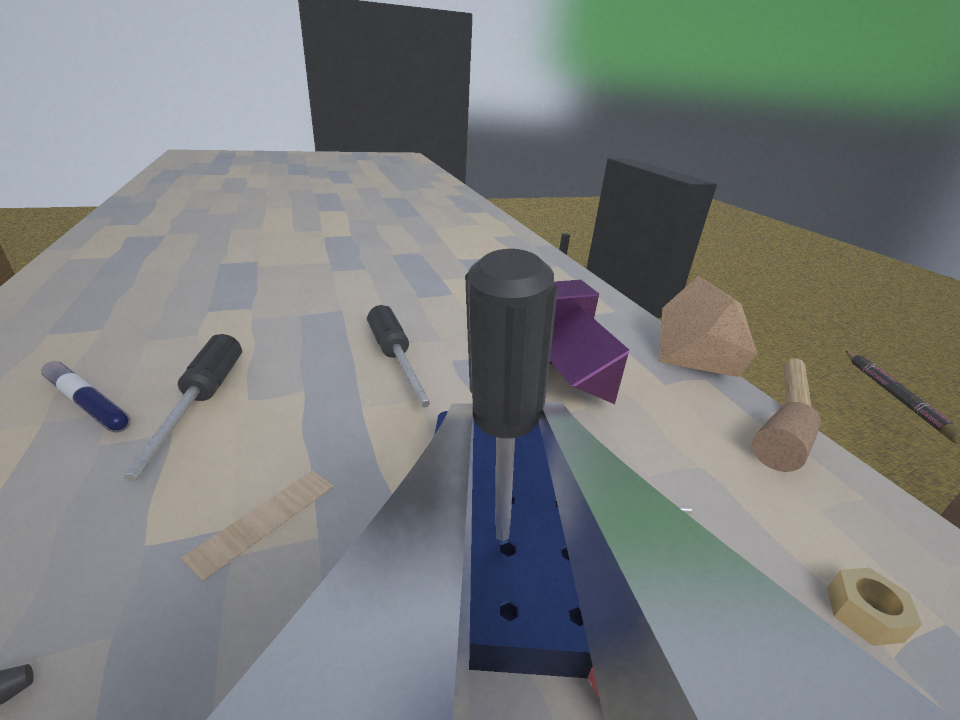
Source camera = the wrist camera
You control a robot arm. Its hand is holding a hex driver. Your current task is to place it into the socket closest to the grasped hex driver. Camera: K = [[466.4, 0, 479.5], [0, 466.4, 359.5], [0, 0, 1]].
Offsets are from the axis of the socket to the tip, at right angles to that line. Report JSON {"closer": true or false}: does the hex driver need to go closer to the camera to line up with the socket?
{"closer": true}
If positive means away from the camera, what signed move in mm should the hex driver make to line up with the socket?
-1.5 mm
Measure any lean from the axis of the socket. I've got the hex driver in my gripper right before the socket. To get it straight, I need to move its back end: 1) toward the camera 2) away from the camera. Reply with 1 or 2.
2
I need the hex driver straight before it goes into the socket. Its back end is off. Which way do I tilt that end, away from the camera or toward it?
Away from the camera.
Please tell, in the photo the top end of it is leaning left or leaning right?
left
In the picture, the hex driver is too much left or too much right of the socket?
Too much left
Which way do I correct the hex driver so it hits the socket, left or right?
right
